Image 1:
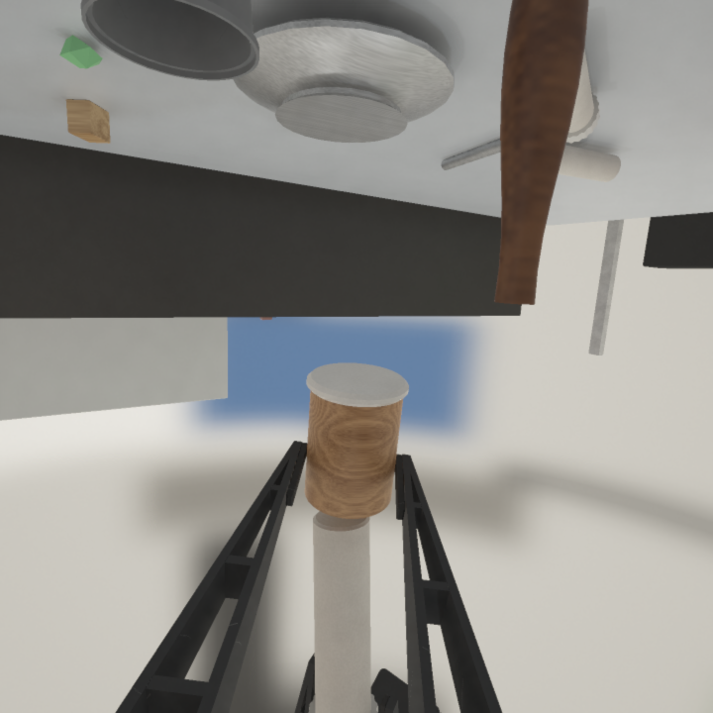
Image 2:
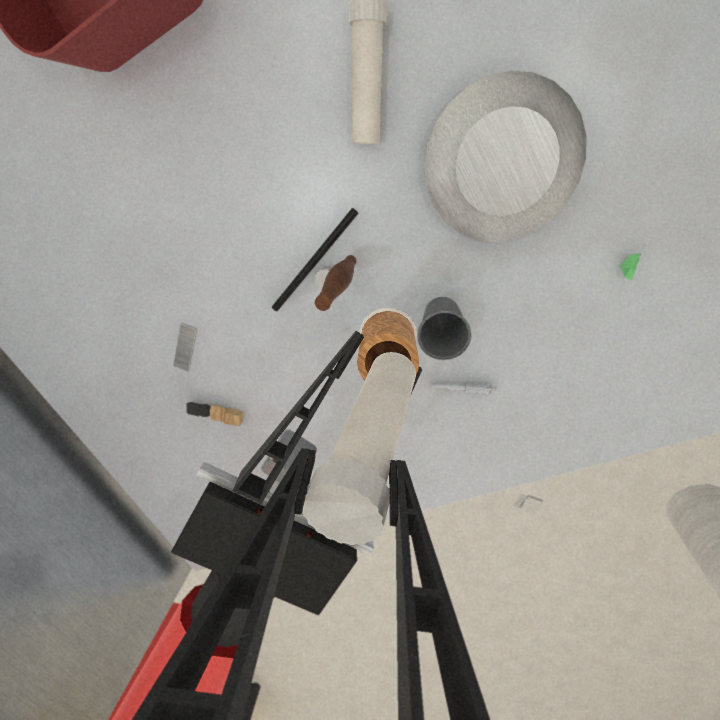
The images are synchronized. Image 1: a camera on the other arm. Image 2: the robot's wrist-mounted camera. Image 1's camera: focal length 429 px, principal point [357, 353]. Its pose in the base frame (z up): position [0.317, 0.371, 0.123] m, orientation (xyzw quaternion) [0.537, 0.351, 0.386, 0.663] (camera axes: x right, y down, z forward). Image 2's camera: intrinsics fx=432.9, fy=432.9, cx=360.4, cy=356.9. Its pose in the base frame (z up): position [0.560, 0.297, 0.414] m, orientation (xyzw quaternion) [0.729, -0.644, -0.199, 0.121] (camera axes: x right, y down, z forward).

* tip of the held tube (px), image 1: [341, 515]
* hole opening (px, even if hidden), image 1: [348, 491]
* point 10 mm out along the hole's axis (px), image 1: [346, 513]
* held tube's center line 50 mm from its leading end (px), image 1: [342, 636]
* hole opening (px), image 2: [388, 362]
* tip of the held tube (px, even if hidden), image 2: [393, 370]
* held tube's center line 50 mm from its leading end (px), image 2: [371, 433]
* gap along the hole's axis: 13.3 mm
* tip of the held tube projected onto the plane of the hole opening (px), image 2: [393, 360]
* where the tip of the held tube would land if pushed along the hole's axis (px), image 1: [343, 486]
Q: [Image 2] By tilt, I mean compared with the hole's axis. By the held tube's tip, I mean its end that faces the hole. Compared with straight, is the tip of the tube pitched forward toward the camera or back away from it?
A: The tip is pitched forward toward the camera.
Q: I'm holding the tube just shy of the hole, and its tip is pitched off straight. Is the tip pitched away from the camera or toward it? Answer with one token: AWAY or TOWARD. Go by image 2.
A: TOWARD
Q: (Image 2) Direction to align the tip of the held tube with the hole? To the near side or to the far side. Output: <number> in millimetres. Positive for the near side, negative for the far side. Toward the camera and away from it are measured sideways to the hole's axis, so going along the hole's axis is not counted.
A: -1.2
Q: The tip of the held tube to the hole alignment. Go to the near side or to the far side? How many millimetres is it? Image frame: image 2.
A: far side, 1.2 mm
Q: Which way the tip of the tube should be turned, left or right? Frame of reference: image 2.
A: It should be turned to the left.
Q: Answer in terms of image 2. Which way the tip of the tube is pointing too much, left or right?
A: It points too much to the right.
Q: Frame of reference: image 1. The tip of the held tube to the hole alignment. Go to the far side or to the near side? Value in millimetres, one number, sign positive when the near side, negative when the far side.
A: 2.7
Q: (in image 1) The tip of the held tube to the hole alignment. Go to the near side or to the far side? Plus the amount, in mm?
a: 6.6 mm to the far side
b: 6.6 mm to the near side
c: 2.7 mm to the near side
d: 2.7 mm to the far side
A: c
